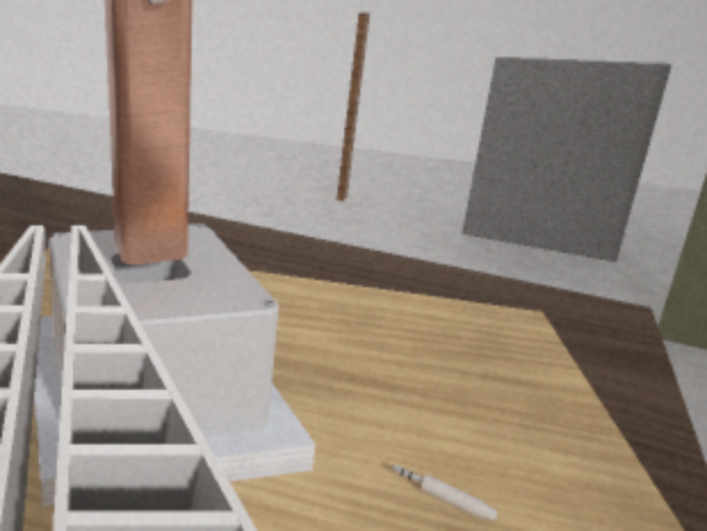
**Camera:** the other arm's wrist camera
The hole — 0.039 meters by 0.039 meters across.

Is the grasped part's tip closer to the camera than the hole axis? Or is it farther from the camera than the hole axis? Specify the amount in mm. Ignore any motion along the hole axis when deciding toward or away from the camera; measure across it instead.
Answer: Hard to tell from this view: somewhere between 7.0 mm closer and 5.0 mm farther. I'd look again from closer, or from another side.
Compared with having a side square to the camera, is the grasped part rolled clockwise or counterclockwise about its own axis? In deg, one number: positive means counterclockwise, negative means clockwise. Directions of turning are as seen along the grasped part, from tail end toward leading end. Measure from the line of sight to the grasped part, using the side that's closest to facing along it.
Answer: 12
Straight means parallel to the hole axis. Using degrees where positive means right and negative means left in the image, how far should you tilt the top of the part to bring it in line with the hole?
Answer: 2°
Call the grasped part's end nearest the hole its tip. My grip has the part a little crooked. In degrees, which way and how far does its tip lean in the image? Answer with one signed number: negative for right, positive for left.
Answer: -2°
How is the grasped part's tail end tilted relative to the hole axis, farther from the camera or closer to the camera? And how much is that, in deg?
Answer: closer, 8°
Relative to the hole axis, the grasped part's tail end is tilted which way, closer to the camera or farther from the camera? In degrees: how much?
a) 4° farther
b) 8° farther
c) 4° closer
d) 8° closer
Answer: d
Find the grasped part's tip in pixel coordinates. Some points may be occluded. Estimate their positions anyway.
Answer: (150, 245)
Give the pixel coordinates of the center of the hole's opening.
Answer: (149, 265)
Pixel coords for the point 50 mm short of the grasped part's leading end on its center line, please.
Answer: (148, 158)
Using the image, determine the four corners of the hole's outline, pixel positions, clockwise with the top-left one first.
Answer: (108, 253), (175, 248), (195, 278), (121, 283)
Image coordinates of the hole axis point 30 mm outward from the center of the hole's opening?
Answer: (150, 213)
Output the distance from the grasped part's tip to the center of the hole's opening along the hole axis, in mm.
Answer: 11.9 mm
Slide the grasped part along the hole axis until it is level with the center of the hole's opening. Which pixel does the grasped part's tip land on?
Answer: (149, 265)
